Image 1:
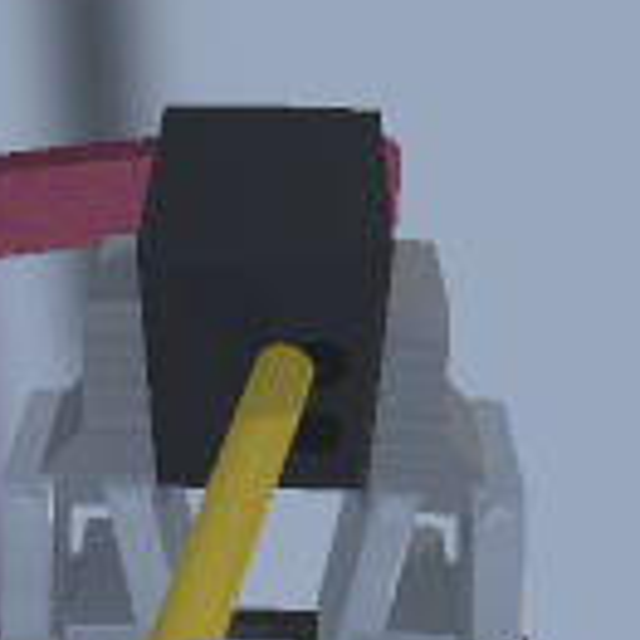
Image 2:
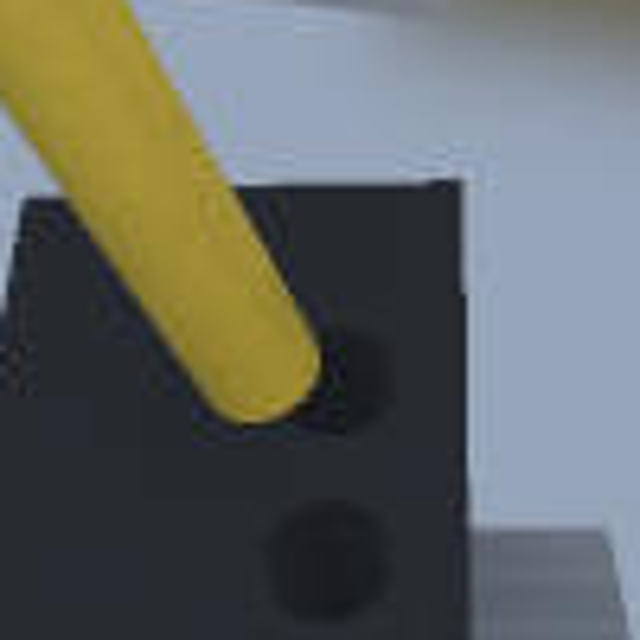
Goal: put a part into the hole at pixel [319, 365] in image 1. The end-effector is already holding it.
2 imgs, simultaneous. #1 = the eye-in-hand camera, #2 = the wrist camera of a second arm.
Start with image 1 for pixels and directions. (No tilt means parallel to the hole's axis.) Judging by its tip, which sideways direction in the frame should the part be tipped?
Left
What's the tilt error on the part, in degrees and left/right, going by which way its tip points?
12.6° right
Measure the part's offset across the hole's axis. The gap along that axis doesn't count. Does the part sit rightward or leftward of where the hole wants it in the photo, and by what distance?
Leftward, 4.0 mm
